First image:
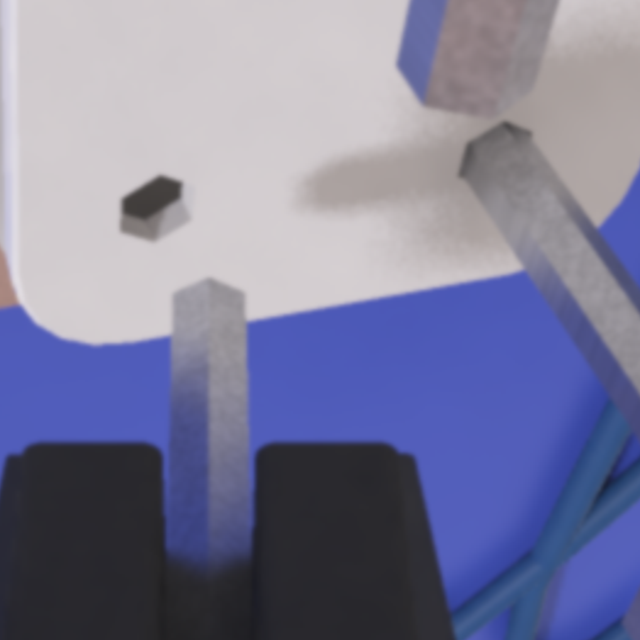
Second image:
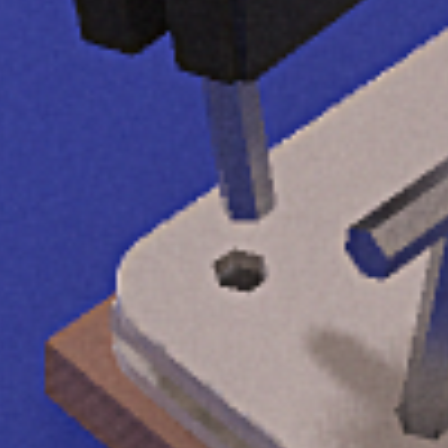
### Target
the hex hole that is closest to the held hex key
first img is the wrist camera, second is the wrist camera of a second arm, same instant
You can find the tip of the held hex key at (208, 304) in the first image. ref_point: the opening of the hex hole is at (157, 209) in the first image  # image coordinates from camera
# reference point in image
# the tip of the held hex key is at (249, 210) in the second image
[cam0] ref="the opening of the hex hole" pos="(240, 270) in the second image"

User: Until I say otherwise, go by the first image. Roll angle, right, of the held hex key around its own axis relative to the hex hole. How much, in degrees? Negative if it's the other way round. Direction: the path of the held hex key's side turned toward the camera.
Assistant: -5

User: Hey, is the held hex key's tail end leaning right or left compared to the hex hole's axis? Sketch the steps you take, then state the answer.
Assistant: Leading end at (208, 304)
30 mm back along its center line: (208, 625)
If it were straight, that would be at (357, 618)
The difference has a component of 135.8 px left
At about 15.63 px/mm, that's 135.8 / 15.63 = 8.7 mm
Its tail end leans asin(8.7 / 30) = 17° that way, so its leading end points right
Answer: Left

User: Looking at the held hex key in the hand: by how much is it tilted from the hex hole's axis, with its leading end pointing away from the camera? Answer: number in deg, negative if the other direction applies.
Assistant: 8

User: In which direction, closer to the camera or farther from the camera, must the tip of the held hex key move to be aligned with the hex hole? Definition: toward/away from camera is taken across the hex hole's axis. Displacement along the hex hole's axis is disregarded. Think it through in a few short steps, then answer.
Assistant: The first image: leading end at (208, 304), hex hole at (157, 209)
The second image: leading end at (249, 210), hex hole at (240, 270)
Let g be the gap along the axis, d the offset away from the first image's camera, and s the offset to the right in the first image
s ≈ 0.5 mm
In the first image it looks 8.2 mm out along the axis: 0.7 g + 0.72 d = 8.2
In the second image it looks 6.8 mm out along the axis: 0.68 g - 0.7 d - 0.23 s = 6.8
Solving: g = 10.9 mm, d = 0.8 mm
Answer: Closer
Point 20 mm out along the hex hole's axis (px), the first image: (239, 385)
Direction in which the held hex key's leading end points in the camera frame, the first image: [0.04, -0.75, 0.66]
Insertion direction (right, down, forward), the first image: [-0.28, -0.74, 0.61]
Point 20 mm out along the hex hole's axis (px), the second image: (254, 149)
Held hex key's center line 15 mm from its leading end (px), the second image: (231, 96)
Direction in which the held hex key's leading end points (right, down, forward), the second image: [0.21, 0.73, 0.65]
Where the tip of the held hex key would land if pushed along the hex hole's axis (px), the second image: (242, 275)
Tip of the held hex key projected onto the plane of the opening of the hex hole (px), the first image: (165, 212)
